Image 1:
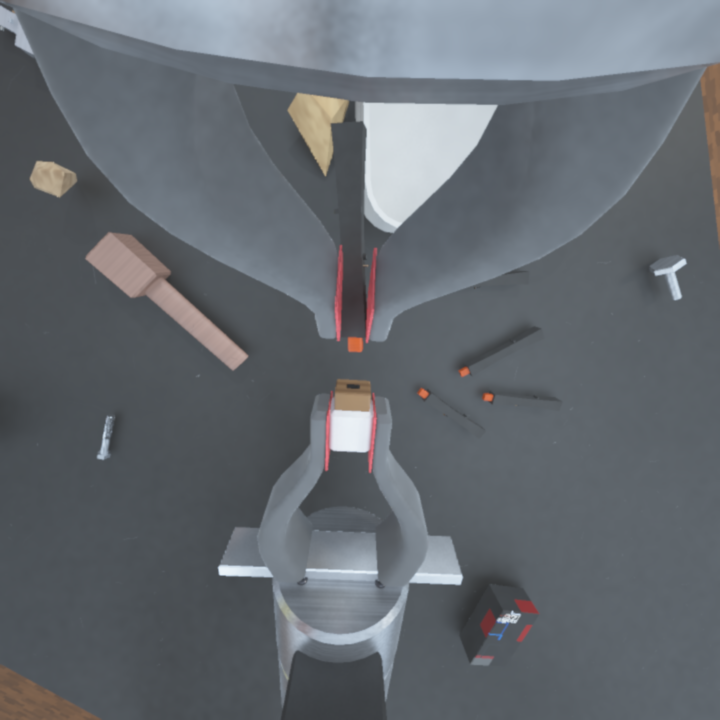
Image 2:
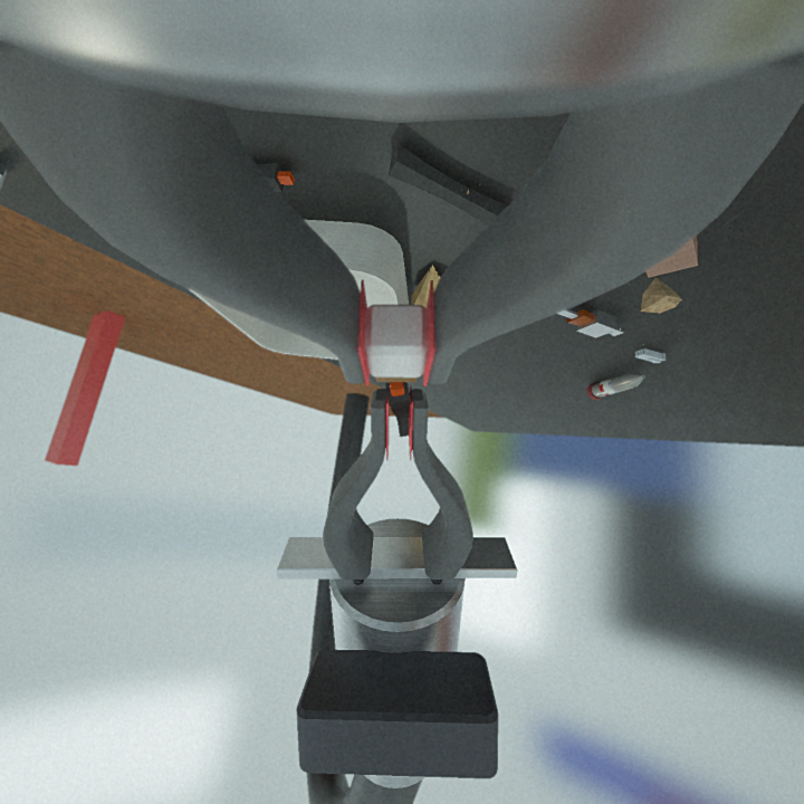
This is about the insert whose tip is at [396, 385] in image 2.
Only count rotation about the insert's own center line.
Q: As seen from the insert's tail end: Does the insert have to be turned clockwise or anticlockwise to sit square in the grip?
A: anticlockwise
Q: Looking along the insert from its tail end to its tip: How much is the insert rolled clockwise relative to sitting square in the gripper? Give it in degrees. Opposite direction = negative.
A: +8.3
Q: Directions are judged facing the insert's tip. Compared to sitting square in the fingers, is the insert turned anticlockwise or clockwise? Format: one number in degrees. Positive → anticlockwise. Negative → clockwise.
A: +8.3
